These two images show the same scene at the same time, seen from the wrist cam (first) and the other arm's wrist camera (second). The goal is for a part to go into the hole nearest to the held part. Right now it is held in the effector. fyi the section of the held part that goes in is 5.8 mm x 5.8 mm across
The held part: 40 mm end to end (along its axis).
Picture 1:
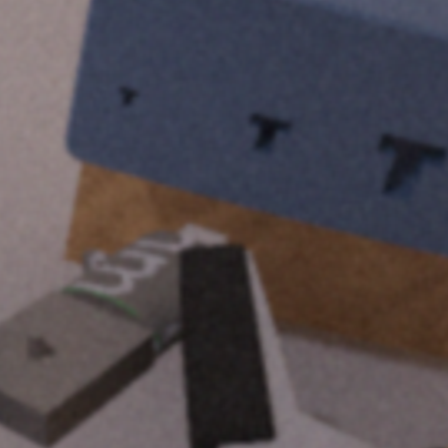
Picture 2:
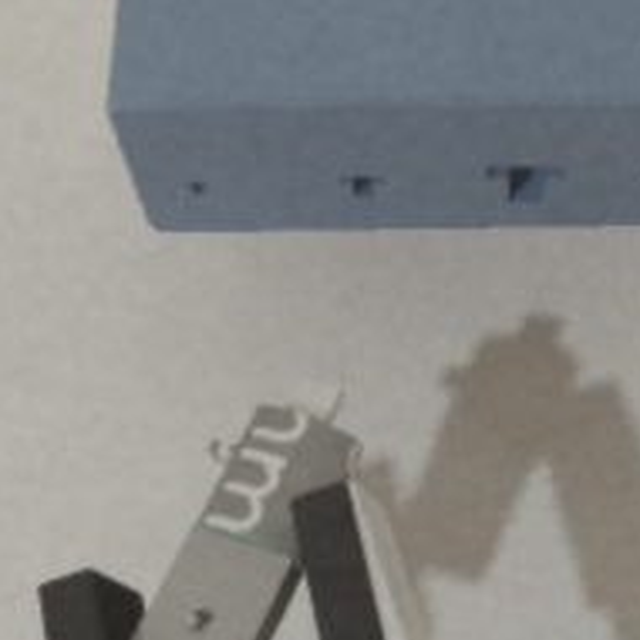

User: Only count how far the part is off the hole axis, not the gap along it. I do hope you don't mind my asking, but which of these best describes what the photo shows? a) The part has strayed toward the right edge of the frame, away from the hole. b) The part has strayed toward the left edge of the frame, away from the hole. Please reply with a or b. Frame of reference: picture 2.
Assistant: b
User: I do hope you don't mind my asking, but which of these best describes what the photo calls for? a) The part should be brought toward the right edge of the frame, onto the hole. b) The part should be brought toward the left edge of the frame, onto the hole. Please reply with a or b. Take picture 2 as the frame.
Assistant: a
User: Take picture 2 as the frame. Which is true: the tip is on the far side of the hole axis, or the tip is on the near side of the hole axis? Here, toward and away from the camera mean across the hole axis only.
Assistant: Far side
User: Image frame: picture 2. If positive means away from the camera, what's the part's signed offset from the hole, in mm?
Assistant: +2.6 mm
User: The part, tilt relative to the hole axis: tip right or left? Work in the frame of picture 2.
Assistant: Right
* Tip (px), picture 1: (208, 249)
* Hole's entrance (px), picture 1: (267, 135)
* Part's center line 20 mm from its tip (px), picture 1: (112, 320)
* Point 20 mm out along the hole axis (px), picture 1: (250, 209)
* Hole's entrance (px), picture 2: (362, 187)
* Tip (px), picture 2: (328, 392)
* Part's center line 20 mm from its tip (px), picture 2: (255, 535)
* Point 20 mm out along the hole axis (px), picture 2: (359, 327)
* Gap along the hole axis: 27.8 mm
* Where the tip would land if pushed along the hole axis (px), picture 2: (334, 195)
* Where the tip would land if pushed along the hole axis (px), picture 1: (238, 141)
